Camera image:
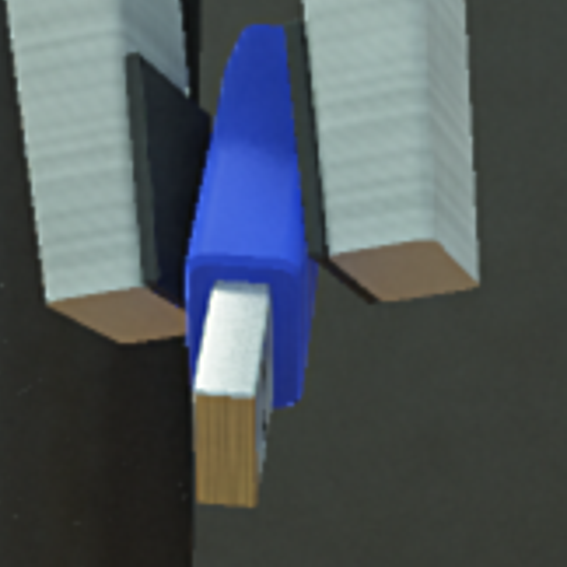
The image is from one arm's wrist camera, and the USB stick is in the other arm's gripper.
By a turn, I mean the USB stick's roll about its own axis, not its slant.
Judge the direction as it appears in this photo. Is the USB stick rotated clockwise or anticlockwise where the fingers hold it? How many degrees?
Clockwise, 17°
